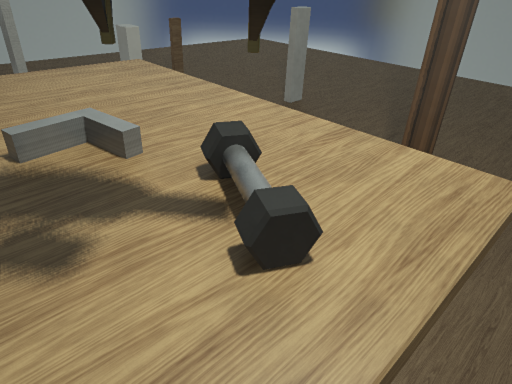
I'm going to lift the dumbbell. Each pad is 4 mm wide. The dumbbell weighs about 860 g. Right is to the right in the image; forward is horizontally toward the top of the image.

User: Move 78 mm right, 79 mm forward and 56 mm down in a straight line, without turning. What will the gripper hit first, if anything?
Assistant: Nothing
